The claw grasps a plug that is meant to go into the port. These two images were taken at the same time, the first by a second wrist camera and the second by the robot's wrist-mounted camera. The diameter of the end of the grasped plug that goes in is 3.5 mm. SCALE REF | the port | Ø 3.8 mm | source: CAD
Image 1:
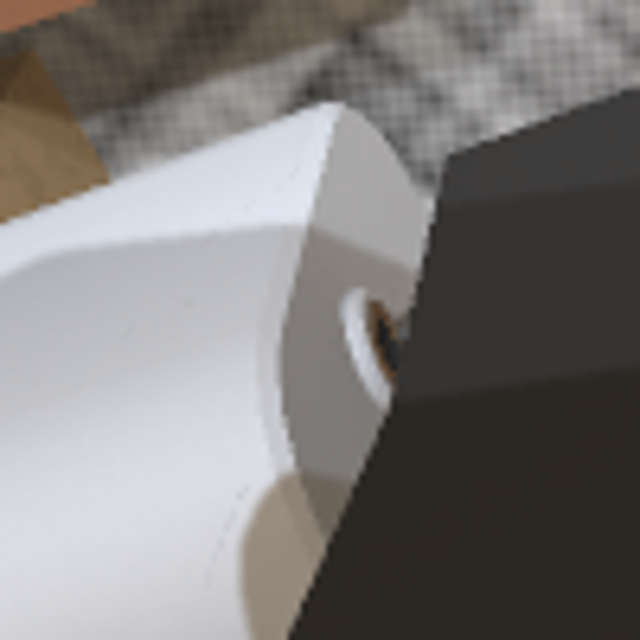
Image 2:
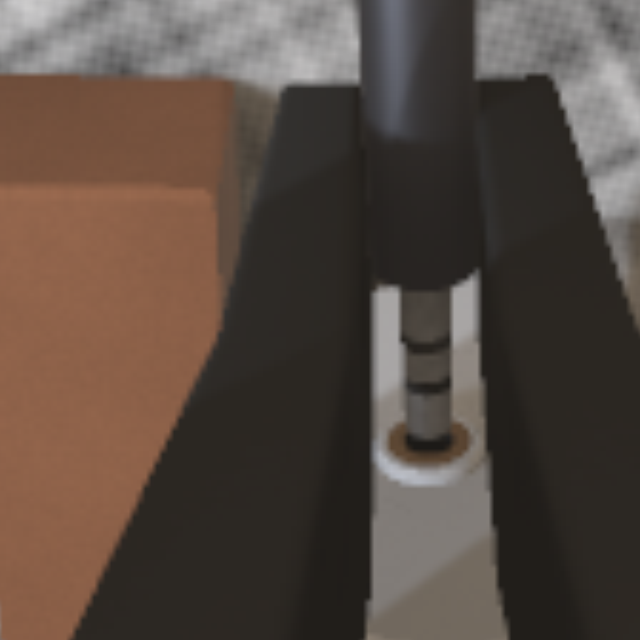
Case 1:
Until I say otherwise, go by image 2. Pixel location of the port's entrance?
x=429, y=440
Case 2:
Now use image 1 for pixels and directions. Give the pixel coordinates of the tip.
x=403, y=341
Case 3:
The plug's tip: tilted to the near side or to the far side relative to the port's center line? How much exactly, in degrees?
Hard to tell from this view: somewhere between 14° to the near side and 14° to the far side. A closer look or another angle would help.
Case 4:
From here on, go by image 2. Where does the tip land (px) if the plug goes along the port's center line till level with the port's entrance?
x=429, y=440
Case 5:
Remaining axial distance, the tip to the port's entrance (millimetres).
1.0 mm
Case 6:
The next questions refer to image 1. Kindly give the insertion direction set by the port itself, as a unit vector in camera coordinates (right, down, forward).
[-0.93, 0.30, 0.20]
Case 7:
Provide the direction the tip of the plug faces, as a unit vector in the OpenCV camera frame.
[-0.93, 0.30, 0.20]
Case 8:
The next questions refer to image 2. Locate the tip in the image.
x=428, y=429
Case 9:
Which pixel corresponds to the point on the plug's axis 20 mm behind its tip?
x=421, y=185
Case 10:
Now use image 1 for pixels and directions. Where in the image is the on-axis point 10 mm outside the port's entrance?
x=536, y=295
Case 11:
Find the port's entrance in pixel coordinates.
x=388, y=346
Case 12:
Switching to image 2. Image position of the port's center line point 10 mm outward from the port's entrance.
x=425, y=325
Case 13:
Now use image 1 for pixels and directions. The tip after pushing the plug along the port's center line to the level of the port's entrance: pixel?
x=388, y=347
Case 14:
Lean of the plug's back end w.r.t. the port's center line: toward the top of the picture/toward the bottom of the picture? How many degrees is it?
Unclear from this view: probably between 18° up and 10° down. A closer look or another angle would help.
